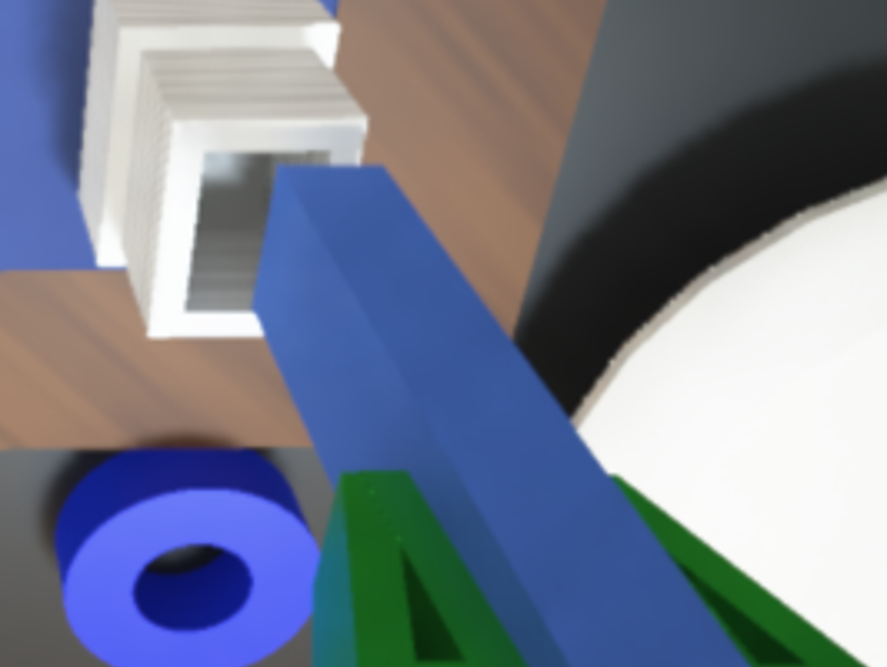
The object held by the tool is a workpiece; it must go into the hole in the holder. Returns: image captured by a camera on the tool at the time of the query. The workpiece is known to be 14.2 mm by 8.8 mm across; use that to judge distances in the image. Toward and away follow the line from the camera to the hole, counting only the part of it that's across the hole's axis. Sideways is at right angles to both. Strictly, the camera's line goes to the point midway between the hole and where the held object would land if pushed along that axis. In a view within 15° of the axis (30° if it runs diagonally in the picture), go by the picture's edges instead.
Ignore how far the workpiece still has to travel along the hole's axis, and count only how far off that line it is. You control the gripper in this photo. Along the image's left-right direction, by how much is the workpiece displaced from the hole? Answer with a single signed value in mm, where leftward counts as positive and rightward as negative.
-4.3 mm

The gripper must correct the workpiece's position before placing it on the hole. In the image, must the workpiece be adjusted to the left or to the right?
To the left
